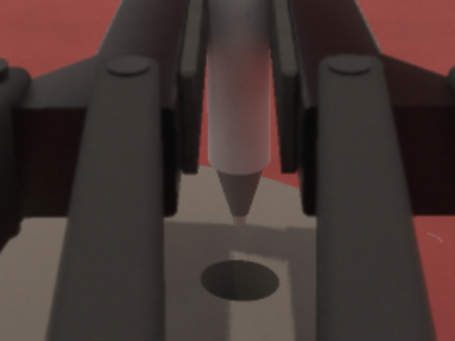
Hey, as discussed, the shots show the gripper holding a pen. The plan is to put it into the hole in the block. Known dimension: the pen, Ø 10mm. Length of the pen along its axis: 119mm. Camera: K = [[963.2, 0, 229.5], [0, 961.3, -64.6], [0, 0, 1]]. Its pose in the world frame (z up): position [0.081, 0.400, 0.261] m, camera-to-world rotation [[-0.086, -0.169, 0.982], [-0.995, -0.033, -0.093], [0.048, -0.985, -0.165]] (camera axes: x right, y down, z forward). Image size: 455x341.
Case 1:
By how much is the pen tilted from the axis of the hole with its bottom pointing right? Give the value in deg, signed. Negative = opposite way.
3
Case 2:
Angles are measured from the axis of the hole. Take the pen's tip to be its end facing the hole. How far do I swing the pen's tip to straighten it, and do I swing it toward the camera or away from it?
7°, toward the camera
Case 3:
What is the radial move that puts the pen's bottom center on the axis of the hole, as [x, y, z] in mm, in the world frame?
[-13.5, 1.2, 0.0]
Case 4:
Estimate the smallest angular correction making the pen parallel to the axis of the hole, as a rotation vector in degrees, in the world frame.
[4, 6, 0]
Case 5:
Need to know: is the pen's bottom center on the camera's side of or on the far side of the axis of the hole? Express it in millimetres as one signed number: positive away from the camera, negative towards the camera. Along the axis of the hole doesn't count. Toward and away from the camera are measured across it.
13.5
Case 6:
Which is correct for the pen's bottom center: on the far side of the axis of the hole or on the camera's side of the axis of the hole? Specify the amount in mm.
far side, 13.5 mm
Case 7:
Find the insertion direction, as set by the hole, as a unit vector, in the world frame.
[0.00, 0.00, -1.00]
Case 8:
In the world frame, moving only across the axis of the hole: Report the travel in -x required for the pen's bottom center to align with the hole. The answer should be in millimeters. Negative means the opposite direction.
13.5
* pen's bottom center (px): (239, 229)
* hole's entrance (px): (239, 279)
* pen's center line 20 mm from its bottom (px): (239, 118)
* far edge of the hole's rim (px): (240, 260)
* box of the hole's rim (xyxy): [200, 260, 279, 301]
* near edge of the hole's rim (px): (238, 301)
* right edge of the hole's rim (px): (279, 282)
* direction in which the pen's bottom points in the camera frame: [0.01, 0.96, 0.27]
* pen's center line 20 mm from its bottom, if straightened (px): (246, 112)
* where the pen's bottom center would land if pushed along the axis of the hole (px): (239, 237)
